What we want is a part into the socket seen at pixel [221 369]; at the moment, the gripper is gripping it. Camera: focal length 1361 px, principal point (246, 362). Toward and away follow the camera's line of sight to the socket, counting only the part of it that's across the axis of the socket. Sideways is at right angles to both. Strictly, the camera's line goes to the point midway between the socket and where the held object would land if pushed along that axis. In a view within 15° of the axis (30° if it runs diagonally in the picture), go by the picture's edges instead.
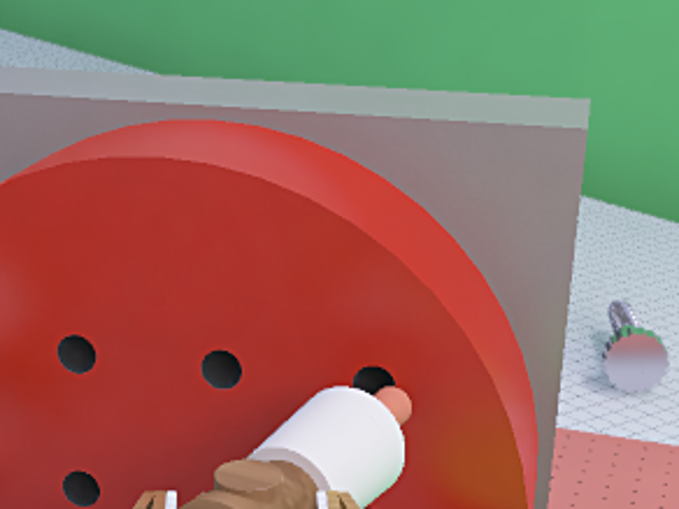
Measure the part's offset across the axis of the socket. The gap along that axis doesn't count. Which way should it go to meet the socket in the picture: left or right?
Left

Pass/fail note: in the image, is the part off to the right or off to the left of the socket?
Off to the right

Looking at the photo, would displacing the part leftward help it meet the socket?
Yes

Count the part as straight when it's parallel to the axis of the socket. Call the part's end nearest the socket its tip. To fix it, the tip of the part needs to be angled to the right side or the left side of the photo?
It needs to be angled to the left side.

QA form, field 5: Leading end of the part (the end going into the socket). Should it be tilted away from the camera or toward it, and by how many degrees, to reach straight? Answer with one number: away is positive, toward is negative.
7°
